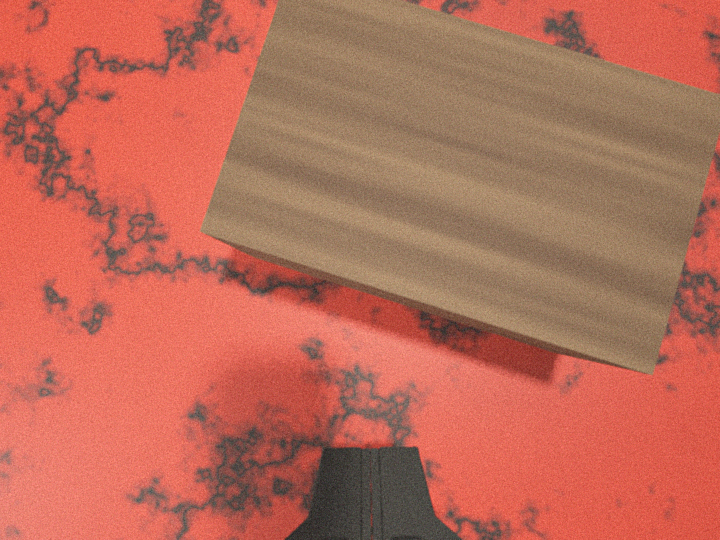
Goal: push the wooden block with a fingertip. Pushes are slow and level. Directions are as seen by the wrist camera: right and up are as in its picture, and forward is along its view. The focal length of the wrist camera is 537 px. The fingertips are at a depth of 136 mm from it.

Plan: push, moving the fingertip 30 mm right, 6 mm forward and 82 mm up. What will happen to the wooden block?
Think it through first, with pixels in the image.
The push goes from (370, 461) to (483, 143).
In the image, it goes mostly up.
The center of mass is at (445, 193). Projected to the push's height, it's at (448, 189).
The push's line passes right of the center of mass.
Pushing up, right of the center of mass, turns it counterclockwise.
Answer: It slides, and turns counterclockwise by about 20° (seen from above).
